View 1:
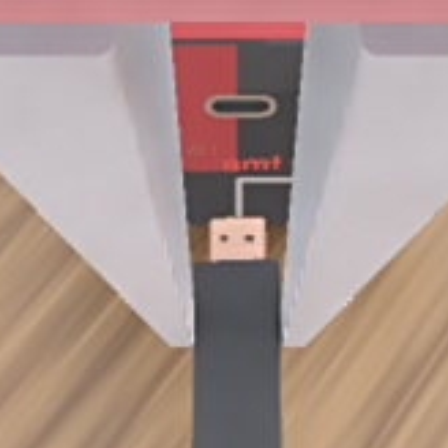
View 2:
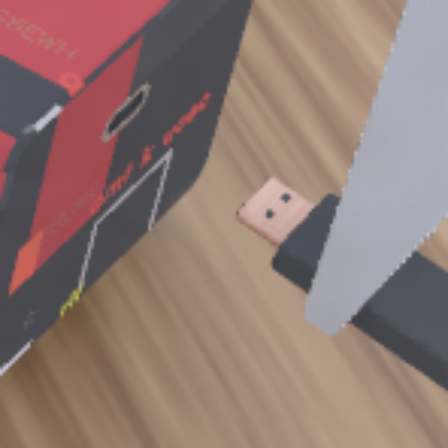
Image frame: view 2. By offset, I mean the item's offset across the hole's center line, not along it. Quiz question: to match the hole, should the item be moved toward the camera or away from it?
Toward it
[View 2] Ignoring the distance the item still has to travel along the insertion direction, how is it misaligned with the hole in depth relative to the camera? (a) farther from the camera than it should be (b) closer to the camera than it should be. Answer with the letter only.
a
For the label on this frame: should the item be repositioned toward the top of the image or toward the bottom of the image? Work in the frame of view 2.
Top
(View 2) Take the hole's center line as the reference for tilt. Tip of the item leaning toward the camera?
Yes
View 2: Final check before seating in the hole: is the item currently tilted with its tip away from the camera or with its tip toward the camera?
It is tilted with its tip 6.2° toward the camera.
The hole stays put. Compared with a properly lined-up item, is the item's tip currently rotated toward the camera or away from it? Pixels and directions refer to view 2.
The tip is rotated 6.2° toward the camera.
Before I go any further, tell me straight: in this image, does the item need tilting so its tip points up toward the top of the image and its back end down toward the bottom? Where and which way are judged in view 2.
No
